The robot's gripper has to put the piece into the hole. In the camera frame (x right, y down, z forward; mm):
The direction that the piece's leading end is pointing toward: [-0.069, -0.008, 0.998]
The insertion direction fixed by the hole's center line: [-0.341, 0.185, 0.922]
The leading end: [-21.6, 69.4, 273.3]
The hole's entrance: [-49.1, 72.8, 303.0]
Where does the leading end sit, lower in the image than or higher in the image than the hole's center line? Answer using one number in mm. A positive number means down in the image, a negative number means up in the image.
2
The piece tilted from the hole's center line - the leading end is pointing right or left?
Right
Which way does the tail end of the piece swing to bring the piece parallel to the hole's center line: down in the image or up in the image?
Up
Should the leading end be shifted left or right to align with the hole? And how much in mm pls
Left, 16 mm
